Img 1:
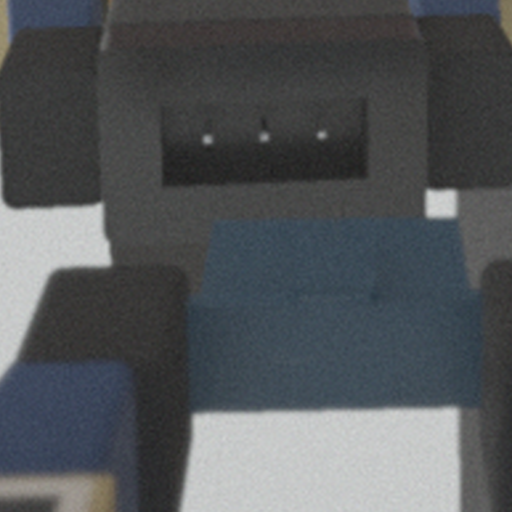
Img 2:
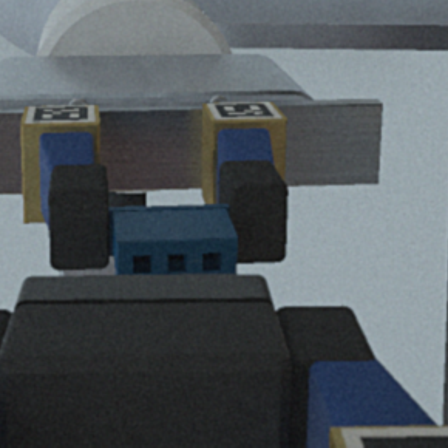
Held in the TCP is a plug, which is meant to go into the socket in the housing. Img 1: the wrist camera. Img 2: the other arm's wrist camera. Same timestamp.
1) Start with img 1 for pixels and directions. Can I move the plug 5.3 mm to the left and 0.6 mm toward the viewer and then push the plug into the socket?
Not yet. Tilt the plug's rear end 4° to the right, pivoting on its leading end. Then make that move, and slide it straight in.
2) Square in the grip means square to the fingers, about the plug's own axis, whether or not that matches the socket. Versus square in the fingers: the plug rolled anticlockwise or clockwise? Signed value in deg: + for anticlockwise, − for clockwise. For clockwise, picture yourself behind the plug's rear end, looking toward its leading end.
0
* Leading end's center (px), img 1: (336, 262)
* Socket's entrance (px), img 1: (265, 142)
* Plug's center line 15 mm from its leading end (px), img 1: (336, 347)
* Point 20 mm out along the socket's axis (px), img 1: (271, 219)
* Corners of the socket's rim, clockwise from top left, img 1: (159, 105), (367, 97), (368, 178), (162, 187)
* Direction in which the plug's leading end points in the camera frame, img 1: [-0.05, -0.21, 0.98]
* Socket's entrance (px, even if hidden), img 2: (145, 347)
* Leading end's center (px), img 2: (177, 263)
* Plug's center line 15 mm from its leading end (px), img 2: (169, 231)
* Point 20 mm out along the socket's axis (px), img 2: (145, 287)
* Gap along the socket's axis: 29.8 mm
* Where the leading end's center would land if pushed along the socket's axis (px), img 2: (183, 345)
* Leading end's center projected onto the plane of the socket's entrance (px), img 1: (316, 141)
